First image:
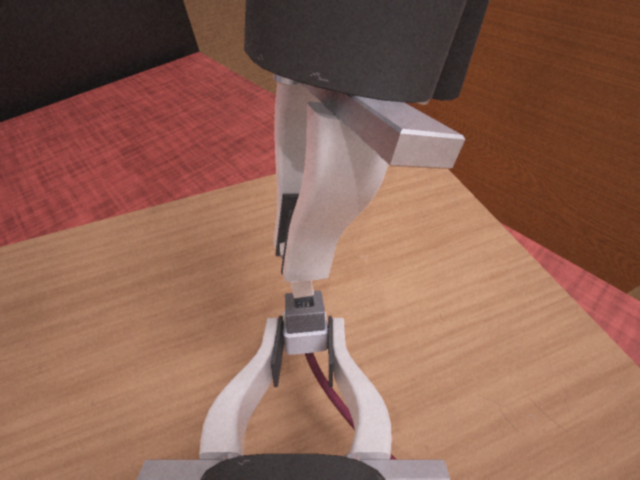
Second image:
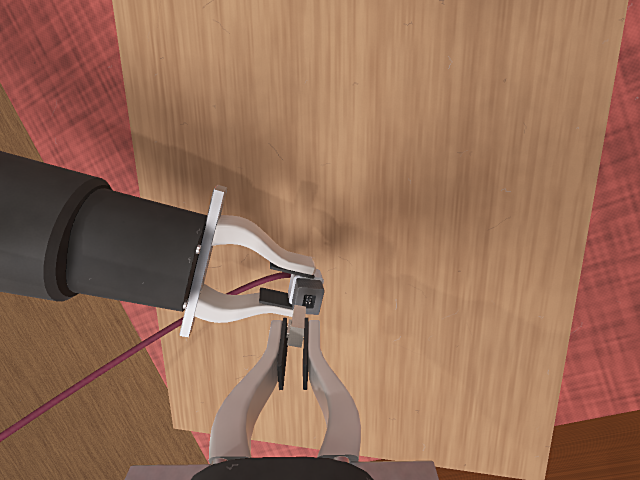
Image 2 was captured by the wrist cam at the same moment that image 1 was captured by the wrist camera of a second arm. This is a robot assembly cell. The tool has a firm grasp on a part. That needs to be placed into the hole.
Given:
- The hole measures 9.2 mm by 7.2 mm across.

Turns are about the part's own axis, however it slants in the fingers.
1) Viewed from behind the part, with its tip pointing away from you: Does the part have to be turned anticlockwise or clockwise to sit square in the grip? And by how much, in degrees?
anticlockwise, 11°
